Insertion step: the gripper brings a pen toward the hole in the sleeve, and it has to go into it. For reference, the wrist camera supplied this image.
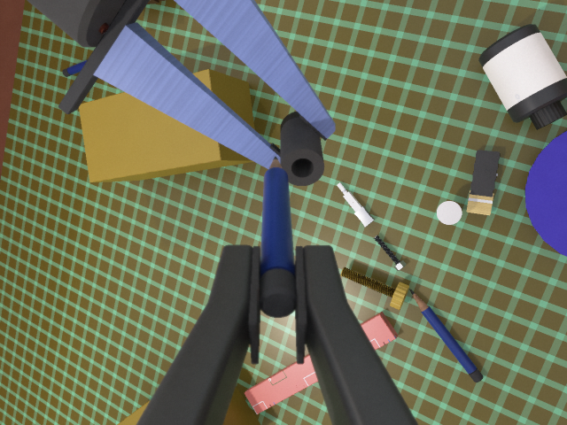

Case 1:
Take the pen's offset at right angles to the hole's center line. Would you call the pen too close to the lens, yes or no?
Yes
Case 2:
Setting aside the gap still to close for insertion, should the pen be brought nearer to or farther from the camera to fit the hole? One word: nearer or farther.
farther
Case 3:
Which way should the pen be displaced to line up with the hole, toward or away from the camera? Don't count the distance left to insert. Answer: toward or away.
away
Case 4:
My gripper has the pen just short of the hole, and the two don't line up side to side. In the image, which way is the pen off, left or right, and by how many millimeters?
Left, 11.6 mm
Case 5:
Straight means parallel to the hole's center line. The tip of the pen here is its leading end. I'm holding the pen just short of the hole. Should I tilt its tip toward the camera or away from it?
Toward the camera.
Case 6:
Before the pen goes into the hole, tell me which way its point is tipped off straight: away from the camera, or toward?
Away
